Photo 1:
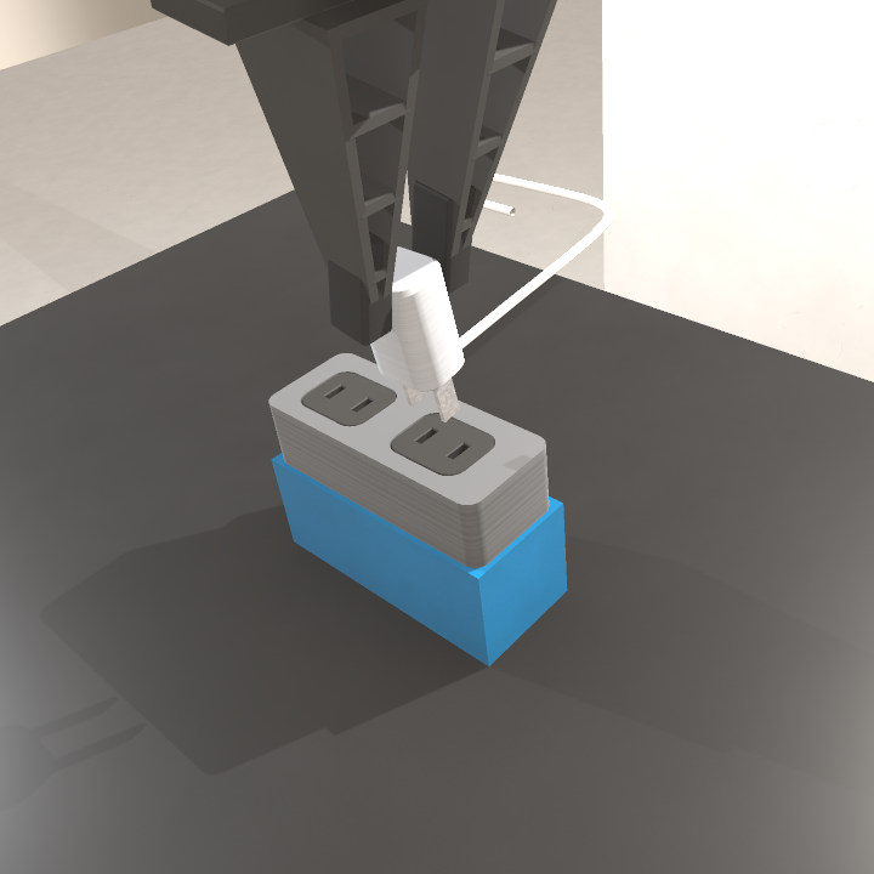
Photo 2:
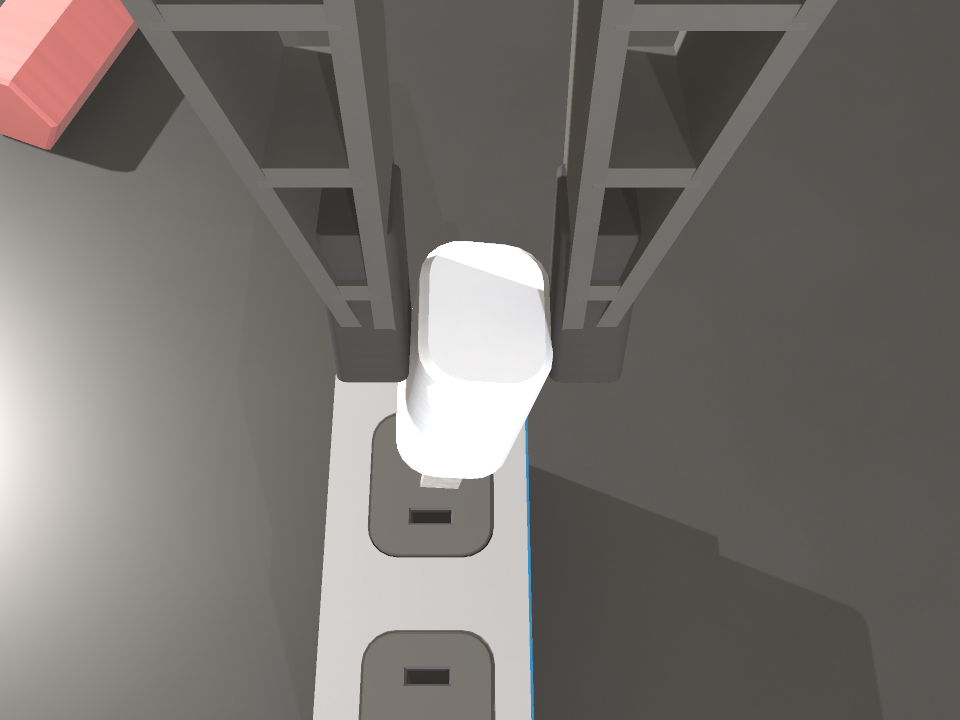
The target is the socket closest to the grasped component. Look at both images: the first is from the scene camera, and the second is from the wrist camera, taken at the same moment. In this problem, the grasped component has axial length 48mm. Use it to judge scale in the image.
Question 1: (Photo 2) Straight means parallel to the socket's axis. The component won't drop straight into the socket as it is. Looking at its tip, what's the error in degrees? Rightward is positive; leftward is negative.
-9.2°
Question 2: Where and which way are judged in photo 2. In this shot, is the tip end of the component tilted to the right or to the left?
It's tilted to the left.
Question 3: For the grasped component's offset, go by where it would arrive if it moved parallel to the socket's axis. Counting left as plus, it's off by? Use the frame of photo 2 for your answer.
-2.0 mm
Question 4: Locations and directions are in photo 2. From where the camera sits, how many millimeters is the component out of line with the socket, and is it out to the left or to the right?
2.0 mm, to the right
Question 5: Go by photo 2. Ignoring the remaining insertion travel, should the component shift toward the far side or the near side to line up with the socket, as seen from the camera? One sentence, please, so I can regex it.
It should shift toward the near side.
